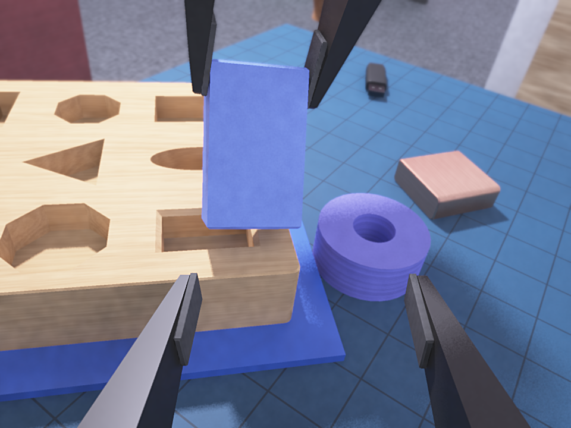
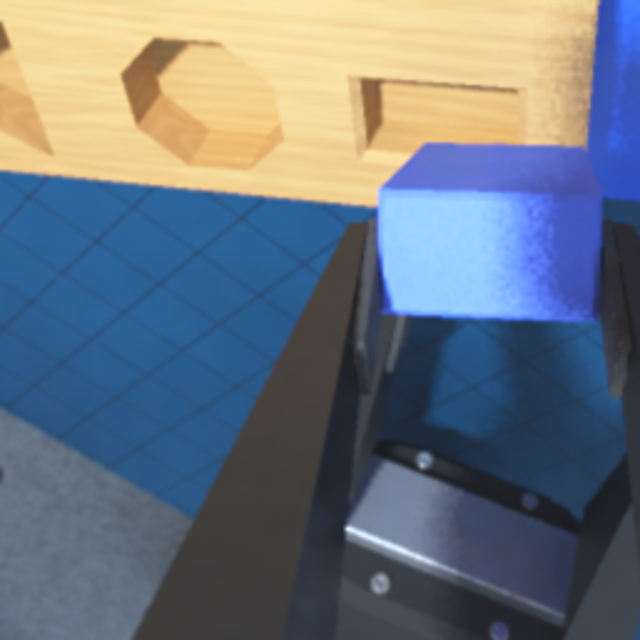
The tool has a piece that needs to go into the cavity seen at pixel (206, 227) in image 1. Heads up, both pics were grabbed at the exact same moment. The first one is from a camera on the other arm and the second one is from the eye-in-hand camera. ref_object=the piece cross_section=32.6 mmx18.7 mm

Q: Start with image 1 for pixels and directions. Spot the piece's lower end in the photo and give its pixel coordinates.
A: (250, 224)

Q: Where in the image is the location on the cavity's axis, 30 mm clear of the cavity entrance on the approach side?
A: (206, 160)

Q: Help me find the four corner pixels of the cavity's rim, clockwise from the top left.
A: (161, 212), (247, 208), (254, 242), (161, 248)

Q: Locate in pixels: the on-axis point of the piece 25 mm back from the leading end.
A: (252, 154)

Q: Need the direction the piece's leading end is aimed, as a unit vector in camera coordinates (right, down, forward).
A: [-0.04, 0.99, 0.14]

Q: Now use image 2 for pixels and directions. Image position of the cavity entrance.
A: (438, 127)

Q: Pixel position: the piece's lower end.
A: (502, 188)

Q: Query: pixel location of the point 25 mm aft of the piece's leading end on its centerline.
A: (497, 213)

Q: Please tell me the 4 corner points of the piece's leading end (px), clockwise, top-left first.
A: (429, 146), (578, 150), (576, 230), (429, 225)

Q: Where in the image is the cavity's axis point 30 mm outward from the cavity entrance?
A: (408, 227)

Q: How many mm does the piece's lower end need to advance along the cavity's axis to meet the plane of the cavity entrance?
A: 7.8 mm

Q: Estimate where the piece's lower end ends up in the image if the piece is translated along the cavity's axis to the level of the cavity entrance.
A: (507, 164)

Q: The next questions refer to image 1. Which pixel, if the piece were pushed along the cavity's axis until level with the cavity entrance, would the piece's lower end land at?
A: (249, 240)

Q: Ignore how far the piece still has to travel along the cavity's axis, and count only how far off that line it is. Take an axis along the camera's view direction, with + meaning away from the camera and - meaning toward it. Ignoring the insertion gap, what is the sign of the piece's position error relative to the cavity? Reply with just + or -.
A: -

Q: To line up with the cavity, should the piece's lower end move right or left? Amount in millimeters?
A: 15.7 mm left

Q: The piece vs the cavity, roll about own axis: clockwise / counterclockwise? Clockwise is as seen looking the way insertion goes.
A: counterclockwise

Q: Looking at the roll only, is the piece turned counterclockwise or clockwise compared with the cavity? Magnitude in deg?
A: 2 deg counterclockwise

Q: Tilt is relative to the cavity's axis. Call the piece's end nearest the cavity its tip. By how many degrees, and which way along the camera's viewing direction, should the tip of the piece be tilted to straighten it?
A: 32° away from the camera

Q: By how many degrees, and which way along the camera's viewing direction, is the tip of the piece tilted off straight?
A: 32° toward the camera

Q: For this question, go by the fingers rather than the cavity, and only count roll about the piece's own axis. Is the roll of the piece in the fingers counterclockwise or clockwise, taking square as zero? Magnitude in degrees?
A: 1 deg clockwise

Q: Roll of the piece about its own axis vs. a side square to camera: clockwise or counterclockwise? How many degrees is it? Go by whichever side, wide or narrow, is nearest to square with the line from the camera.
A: 12 deg counterclockwise
